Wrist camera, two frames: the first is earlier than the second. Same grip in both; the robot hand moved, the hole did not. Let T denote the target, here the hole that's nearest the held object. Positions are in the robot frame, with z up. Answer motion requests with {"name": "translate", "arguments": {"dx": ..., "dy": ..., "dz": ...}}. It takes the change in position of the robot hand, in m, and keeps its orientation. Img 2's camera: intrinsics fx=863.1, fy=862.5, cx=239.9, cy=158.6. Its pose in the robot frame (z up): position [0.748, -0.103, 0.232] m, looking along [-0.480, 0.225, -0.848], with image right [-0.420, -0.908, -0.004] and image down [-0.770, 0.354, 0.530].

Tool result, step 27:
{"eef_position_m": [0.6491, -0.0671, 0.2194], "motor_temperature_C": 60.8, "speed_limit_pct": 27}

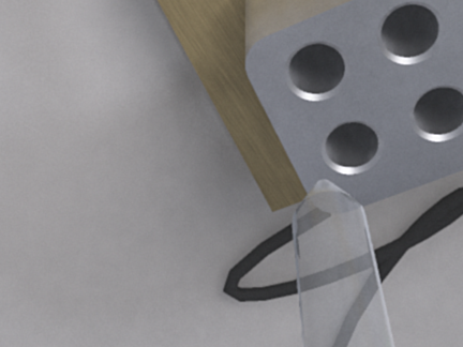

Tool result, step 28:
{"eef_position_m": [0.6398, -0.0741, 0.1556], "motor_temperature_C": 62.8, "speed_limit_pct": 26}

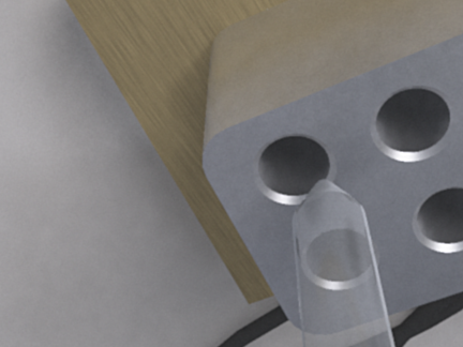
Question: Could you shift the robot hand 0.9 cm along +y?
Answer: {"name": "translate", "arguments": {"dx": 0.0000, "dy": 0.0090, "dz": 0.0000}}
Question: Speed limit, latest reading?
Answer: 26%
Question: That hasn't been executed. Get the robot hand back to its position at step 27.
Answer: {"name": "translate", "arguments": {"dx": 0.0093, "dy": 0.0070, "dz": 0.0638}}
